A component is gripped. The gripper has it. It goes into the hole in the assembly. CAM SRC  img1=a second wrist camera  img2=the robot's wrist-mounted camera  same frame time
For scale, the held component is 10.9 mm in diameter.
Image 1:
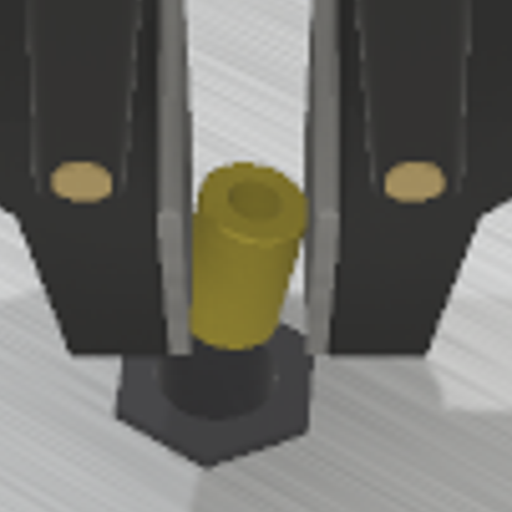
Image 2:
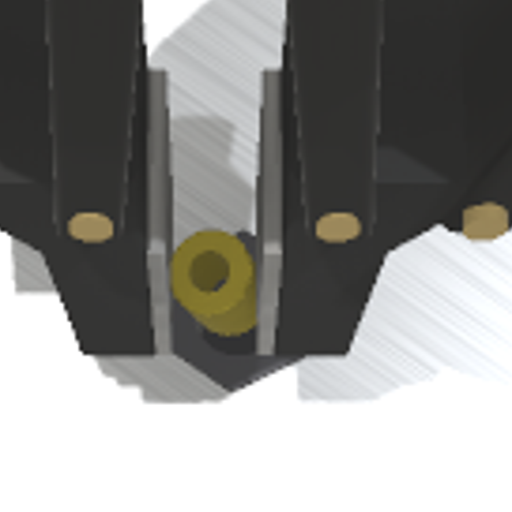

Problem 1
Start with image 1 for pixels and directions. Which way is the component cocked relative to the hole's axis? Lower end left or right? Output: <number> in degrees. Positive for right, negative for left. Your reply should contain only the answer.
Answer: -10
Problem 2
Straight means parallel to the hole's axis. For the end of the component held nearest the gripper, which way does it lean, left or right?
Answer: right
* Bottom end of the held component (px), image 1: (226, 308)
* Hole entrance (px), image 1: (216, 372)
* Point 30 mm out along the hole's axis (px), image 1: (221, 148)
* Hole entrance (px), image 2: (237, 310)
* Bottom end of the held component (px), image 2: (230, 296)
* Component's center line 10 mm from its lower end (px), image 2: (216, 279)
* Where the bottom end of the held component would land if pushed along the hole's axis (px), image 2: (231, 310)
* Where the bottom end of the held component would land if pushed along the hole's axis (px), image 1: (224, 373)
